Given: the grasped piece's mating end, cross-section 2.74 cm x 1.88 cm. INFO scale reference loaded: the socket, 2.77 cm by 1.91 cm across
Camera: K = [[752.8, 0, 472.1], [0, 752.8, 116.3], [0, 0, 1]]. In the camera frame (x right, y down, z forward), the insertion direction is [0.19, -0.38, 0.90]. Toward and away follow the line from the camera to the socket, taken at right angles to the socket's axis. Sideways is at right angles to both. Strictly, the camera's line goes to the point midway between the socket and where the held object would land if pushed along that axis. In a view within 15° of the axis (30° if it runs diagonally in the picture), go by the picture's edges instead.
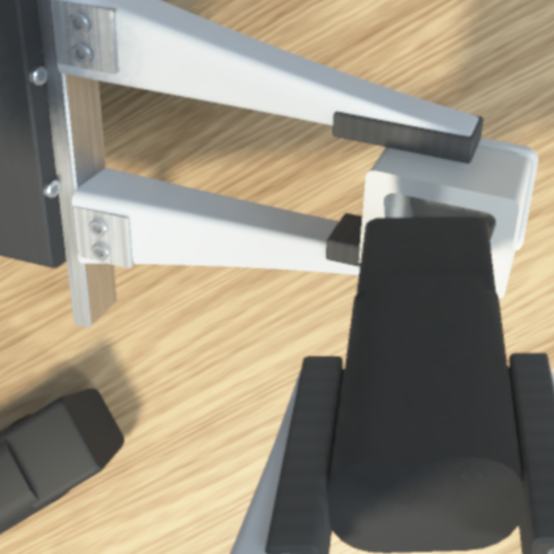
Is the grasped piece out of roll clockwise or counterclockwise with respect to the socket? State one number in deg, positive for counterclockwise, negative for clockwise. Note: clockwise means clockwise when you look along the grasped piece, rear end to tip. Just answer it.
5
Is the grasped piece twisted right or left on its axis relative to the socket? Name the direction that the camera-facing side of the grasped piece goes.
Left
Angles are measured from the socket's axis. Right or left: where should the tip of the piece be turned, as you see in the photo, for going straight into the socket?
right
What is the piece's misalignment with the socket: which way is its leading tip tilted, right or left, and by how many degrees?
Left, 14 degrees
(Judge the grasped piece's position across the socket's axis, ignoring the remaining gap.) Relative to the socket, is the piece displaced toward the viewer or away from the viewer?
Toward the viewer
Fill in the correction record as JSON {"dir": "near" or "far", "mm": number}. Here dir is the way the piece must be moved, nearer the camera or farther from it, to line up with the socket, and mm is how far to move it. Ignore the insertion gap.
{"dir": "far", "mm": 2.9}
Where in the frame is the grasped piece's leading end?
(426, 249)
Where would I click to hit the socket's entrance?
(436, 236)
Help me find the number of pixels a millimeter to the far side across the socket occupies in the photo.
3.4
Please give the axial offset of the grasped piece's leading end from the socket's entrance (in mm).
10.4 mm
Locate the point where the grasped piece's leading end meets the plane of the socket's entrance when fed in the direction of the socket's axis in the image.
(437, 225)
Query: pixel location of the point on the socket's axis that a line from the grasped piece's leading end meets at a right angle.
(425, 260)
